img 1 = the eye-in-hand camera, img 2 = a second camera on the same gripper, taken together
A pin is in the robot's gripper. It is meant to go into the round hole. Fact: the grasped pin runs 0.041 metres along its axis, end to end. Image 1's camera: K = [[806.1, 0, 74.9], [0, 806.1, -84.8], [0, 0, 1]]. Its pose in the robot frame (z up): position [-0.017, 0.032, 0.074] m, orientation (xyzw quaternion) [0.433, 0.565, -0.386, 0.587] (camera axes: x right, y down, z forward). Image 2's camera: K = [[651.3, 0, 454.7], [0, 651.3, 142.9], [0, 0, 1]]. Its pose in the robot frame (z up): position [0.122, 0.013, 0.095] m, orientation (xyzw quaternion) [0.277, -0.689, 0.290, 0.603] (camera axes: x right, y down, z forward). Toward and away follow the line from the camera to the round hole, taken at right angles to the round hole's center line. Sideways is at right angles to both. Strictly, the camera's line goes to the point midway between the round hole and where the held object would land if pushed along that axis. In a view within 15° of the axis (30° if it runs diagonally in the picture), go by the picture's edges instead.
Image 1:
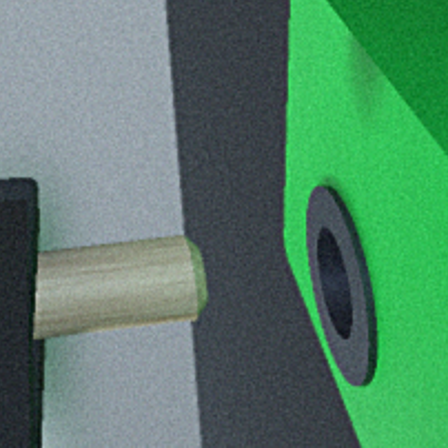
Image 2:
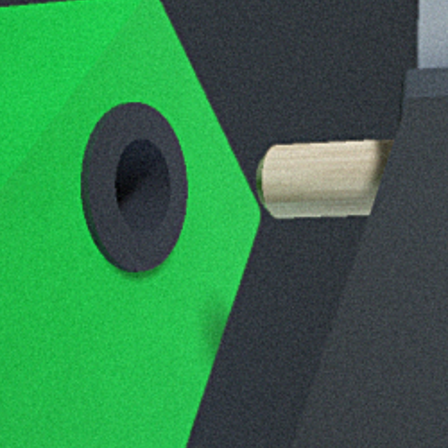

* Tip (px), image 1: (200, 275)
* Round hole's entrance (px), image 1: (333, 281)
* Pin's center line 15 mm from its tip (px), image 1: (83, 289)
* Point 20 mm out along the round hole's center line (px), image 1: (176, 293)
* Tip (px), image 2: (267, 182)
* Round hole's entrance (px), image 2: (144, 186)
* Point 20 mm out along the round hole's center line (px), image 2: (285, 177)
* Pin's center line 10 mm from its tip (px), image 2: (337, 179)
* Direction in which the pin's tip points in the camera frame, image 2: [-0.99, 0.05, 0.14]
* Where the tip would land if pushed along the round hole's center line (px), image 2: (152, 188)
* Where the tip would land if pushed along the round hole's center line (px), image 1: (331, 264)

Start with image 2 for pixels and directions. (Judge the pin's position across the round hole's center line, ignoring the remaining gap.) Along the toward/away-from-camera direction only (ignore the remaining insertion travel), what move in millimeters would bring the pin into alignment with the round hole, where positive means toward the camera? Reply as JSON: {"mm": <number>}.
{"mm": 2}

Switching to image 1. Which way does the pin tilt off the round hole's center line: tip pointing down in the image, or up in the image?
Up

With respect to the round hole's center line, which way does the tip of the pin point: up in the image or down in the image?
Up
